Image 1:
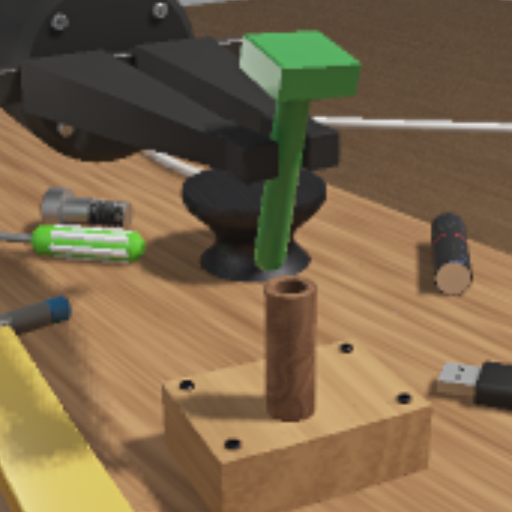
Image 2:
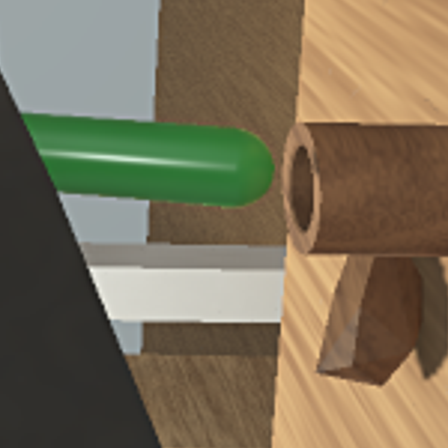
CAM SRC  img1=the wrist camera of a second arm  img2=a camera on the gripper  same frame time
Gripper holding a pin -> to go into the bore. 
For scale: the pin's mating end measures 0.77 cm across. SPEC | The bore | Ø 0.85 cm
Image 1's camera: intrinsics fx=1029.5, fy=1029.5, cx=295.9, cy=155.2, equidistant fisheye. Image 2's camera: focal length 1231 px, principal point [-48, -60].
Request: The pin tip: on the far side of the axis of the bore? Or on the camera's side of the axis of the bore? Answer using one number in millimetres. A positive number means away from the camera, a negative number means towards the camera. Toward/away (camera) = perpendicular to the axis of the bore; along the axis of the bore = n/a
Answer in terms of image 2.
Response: -5
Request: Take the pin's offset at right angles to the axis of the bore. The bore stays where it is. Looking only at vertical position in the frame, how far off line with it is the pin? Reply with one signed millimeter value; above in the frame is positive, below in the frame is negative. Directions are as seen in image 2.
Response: +2 mm
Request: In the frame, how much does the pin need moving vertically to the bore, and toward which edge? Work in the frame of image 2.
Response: 2 mm, toward the bottom edge
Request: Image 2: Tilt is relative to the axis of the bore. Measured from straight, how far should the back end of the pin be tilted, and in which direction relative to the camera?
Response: 11.3°, toward the camera
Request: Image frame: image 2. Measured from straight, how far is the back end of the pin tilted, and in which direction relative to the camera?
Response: 11.3°, away from the camera
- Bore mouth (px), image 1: [290, 286]
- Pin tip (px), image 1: [268, 268]
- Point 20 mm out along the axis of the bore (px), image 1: [290, 210]
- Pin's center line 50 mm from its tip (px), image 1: [296, 81]
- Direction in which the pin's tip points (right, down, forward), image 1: [-0.14, 0.89, 0.44]
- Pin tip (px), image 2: [273, 170]
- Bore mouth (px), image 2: [300, 187]
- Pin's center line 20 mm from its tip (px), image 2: [65, 154]
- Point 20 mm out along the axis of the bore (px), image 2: [100, 183]
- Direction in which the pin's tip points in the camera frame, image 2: [0.98, 0.04, -0.20]
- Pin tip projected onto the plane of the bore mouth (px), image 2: [316, 171]
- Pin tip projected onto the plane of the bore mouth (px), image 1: [268, 283]
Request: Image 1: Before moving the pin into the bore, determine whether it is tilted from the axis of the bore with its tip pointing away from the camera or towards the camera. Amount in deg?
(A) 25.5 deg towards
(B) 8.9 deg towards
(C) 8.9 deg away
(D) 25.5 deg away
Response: C
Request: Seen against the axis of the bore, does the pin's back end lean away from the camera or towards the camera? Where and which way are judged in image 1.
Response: Towards
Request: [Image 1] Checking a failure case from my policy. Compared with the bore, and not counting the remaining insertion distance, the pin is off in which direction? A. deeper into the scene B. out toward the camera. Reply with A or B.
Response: A
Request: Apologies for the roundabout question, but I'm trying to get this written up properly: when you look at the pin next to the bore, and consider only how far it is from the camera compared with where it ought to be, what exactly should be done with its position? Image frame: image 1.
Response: Move it closer to the camera
